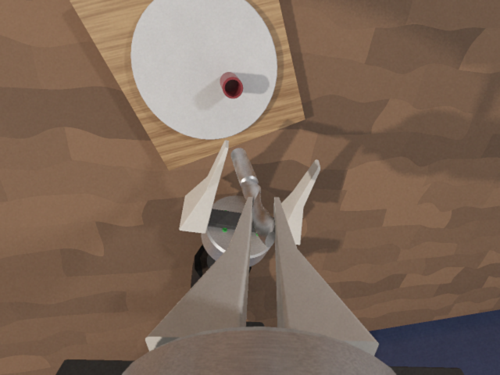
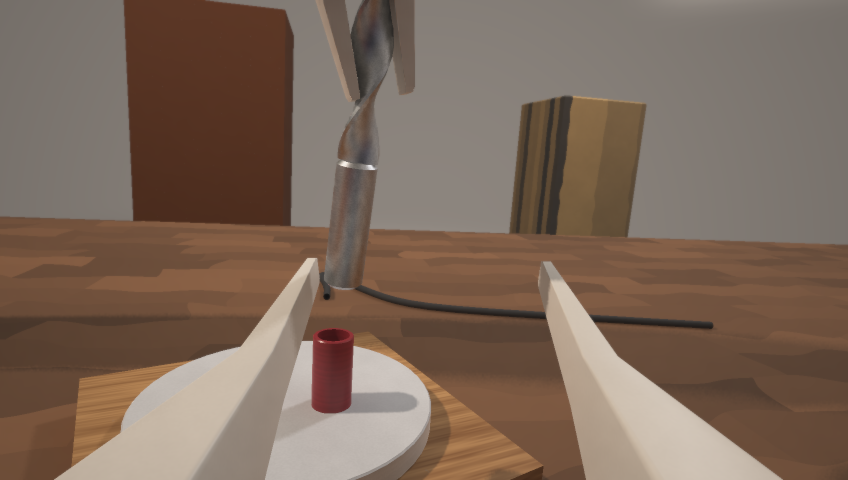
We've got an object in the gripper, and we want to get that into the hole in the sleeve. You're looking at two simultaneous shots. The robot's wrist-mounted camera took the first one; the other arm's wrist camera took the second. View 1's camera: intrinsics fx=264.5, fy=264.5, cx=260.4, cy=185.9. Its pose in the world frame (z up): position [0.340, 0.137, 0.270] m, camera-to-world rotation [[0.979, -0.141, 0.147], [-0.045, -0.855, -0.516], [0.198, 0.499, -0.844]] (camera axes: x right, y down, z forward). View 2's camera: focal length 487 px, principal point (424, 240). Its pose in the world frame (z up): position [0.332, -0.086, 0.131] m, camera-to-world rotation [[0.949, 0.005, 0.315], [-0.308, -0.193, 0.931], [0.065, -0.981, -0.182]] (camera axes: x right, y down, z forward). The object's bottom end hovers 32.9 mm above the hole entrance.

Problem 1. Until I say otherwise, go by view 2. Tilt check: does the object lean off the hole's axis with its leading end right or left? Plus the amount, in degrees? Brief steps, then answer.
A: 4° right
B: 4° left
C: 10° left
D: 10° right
Leading end at (342, 283)
50 mm back along its center line: (363, 117)
If it were straight, that would be at (348, 115)
The difference has a component of 13.7 px right
At about 3.6 px/mm, that's 13.7 / 3.6 = 3.8 mm
Its tail end leans asin(3.8 / 50) = 4° that way, so its leading end points left
So: B

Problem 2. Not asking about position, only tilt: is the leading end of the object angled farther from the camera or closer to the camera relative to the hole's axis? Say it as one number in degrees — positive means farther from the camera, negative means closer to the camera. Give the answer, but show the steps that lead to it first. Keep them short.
If it were straight, the object would be seen about 74° from end-on
It's seen about 67° from end-on
Its tail end leans 74 - 67 = 7° closer to the camera, so its leading end points farther from the camera
So: 7

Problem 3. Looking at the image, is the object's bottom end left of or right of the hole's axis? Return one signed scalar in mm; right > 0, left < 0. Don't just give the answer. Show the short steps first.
Leading end at (342, 283), hole at (333, 335)
Gap along the axis ≈ 32.9 mm
Pushed straight in, it lands at (339, 383)
Its miss has a component of 7.1 px right
Scale that way ≈ 2.84 px/mm
Offset = 7.1 / 2.84 = 2.5 mm
So: 2.5

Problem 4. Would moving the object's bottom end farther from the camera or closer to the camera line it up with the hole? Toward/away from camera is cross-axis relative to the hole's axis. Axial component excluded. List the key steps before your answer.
Leading end at (342, 283), hole at (333, 335)
Gap along the axis ≈ 32.9 mm
Pushed straight in, it lands at (339, 383)
Its miss has a component of 47.9 px closer to the camera
Scale that way ≈ 1.18 px/mm
Offset = 47.9 / 1.18 = 40.6 mm
So: farther
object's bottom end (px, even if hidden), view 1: (238, 154)
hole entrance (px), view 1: (232, 88)
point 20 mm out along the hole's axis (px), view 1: (236, 93)
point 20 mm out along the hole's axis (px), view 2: (335, 286)
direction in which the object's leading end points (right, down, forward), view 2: [-0.16, 0.94, 0.29]
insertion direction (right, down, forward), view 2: [-0.07, 0.98, 0.18]
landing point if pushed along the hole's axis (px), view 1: (233, 138)
